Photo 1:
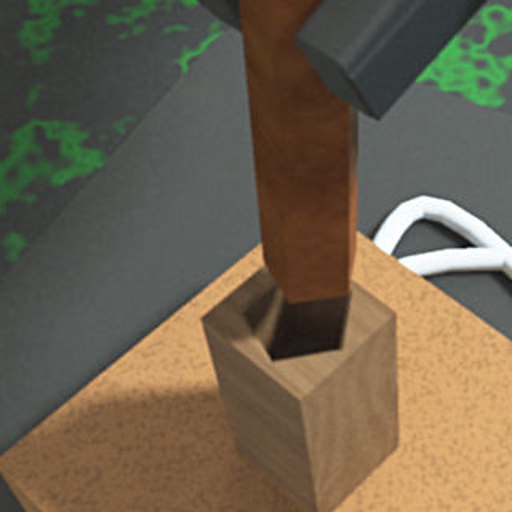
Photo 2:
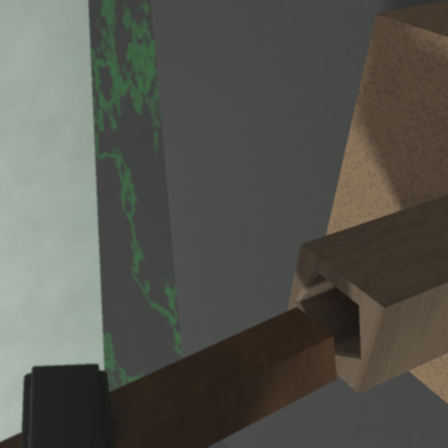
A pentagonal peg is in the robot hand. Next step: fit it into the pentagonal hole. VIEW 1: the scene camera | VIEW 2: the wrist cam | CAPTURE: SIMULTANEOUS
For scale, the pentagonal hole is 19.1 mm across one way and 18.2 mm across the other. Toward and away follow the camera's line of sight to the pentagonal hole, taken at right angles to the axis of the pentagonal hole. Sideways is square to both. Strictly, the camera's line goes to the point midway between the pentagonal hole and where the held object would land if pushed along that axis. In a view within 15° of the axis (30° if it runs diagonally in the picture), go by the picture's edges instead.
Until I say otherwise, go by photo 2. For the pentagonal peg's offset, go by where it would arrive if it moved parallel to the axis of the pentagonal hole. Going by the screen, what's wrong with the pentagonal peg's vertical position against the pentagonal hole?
It's low
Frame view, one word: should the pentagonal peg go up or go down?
up
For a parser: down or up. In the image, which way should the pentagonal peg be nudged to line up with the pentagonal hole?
up
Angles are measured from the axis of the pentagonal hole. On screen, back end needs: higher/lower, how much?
Higher, 3°
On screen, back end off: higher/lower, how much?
Lower, 3°
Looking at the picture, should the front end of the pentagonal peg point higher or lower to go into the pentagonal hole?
lower
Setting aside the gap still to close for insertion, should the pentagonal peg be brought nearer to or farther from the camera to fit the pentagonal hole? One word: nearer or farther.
farther
